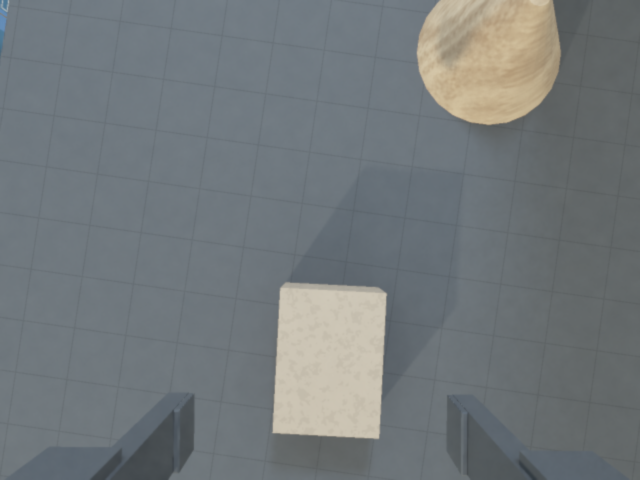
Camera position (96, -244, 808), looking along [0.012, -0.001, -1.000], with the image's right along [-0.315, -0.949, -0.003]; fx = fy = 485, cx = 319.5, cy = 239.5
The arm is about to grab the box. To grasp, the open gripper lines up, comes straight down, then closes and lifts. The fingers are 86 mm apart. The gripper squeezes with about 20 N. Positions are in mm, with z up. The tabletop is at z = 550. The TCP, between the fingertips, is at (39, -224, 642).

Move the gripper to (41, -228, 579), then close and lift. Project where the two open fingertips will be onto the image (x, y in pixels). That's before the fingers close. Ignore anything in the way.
(235, 367) and (418, 368)

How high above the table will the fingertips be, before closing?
29 mm

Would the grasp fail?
No
